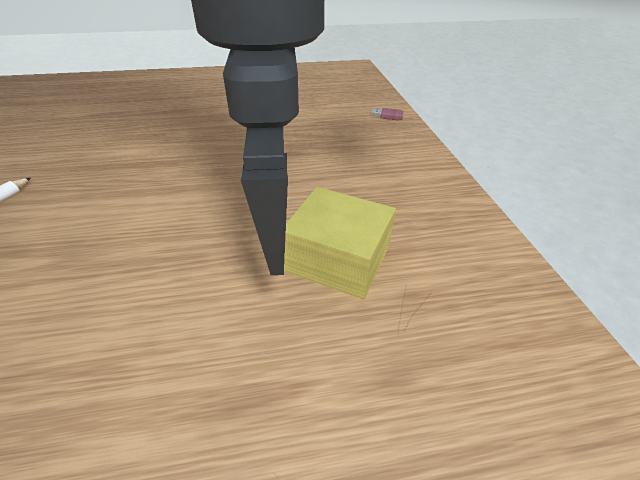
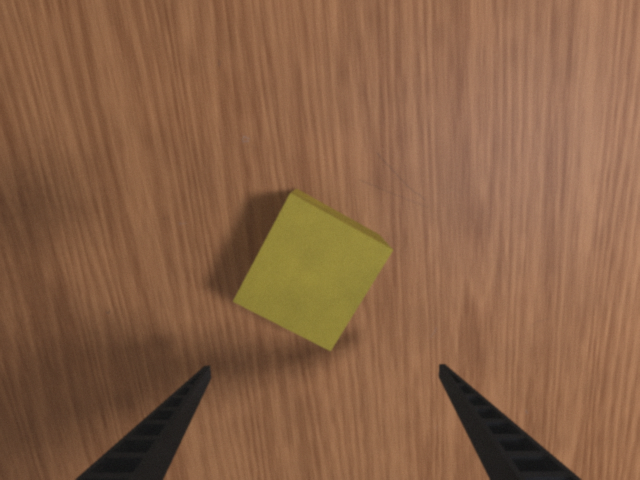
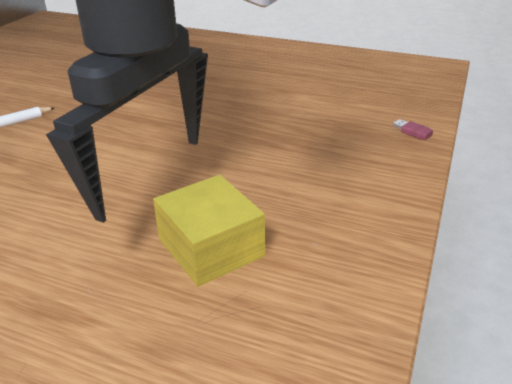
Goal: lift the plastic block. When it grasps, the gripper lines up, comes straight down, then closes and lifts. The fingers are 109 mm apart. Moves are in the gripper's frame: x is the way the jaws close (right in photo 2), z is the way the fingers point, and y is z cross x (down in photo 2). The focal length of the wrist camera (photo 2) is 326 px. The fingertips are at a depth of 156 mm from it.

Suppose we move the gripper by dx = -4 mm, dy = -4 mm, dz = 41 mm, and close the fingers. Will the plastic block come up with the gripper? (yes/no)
no

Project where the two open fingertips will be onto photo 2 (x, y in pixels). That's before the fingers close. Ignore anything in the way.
[225, 324] and [407, 323]

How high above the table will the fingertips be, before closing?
14 mm

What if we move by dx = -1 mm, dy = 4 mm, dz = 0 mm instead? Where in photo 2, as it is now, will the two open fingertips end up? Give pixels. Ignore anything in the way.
[209, 378] and [436, 377]

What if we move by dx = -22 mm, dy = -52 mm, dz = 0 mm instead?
[153, 268] and [397, 266]
